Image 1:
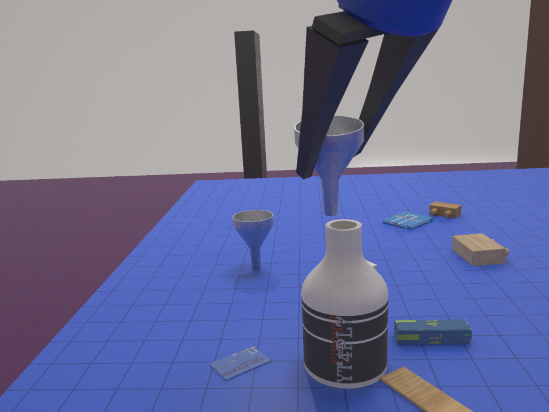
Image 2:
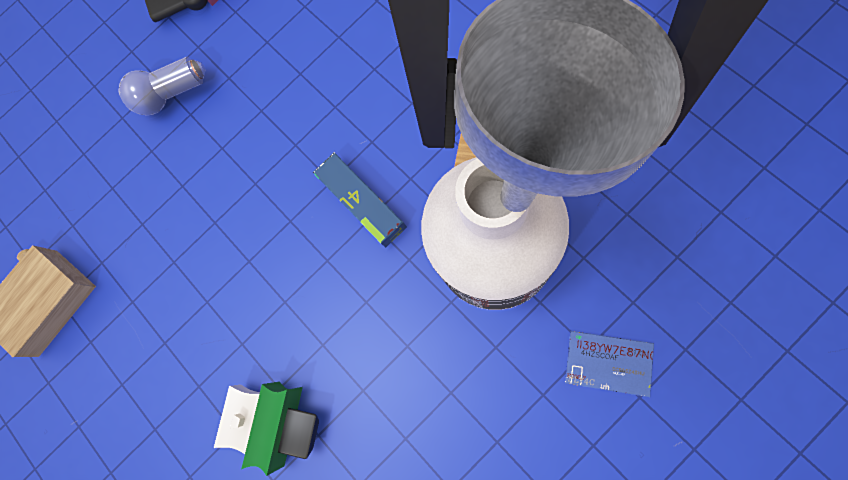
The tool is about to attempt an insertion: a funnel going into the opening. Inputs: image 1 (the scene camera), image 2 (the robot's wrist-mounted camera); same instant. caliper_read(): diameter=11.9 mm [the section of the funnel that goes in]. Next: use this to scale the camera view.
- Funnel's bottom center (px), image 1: [330, 213]
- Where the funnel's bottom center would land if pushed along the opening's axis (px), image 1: [331, 225]

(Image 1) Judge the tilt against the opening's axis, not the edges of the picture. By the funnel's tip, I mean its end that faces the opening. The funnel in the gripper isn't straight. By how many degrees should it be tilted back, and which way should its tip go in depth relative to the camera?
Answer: 10°, tip toward the camera

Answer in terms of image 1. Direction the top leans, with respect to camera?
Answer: Toward the camera.

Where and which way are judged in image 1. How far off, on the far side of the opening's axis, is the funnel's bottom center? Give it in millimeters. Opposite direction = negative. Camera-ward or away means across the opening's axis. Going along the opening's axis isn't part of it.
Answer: -2

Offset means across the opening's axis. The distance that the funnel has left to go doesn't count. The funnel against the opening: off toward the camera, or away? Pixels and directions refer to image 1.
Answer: toward the camera

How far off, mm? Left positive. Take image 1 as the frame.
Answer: 8 mm

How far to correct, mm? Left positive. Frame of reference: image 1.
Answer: -8 mm
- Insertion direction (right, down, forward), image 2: [0.14, 0.20, 0.97]
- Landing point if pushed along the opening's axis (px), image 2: [515, 205]
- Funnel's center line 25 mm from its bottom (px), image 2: [532, 159]
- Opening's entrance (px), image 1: [343, 224]
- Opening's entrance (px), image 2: [493, 190]
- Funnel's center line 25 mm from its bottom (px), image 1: [330, 179]
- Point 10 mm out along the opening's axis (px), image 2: [492, 180]
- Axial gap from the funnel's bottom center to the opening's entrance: 9 mm
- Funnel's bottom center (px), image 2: [516, 197]
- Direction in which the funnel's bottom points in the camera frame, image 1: [0.07, 0.90, 0.44]

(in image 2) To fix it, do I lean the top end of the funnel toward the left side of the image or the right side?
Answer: Left side

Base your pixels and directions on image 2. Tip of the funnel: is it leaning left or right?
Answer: Left.
